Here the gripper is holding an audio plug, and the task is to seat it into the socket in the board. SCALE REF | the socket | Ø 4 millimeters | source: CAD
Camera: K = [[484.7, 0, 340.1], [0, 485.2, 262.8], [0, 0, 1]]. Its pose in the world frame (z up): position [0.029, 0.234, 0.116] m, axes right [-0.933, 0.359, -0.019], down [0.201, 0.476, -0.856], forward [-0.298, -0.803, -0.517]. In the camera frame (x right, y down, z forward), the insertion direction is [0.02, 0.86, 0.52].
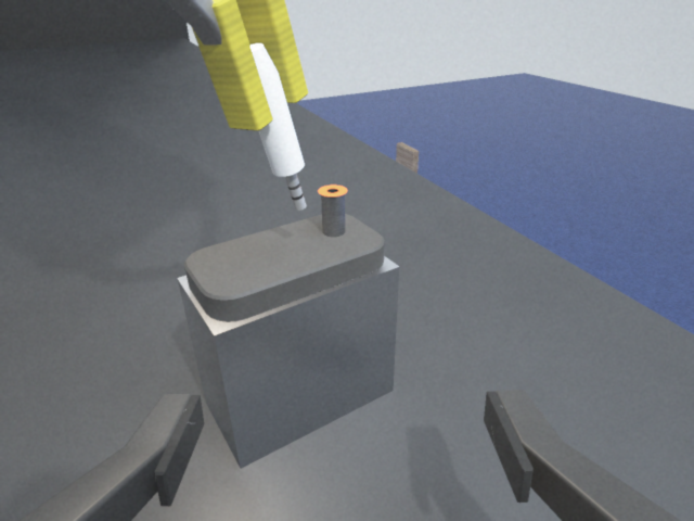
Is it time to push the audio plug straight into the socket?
No. Swing the audio plug's back end 11 degrees right and 8 degrees to the far side, pivoting on its leading end. Move the audio plug 10.1 mm right and 13.7 mm to the far side. Then slide it straight in.
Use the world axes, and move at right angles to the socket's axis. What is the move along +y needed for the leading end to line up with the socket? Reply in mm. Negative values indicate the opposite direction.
-10.0
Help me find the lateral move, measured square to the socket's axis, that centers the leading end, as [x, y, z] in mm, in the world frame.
[-13.8, -10.0, 0.0]
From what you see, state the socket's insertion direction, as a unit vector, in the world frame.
[0.00, 0.00, -1.00]
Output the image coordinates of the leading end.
[301, 208]
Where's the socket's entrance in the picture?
[332, 190]
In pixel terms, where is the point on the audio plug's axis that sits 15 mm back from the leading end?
[287, 164]
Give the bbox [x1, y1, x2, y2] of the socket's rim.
[326, 188, 338, 193]
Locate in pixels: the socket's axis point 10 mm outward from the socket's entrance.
[331, 161]
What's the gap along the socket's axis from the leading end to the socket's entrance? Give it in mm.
0.4 mm
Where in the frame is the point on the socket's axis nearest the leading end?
[332, 189]
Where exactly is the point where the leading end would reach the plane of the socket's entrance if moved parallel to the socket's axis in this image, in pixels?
[301, 209]
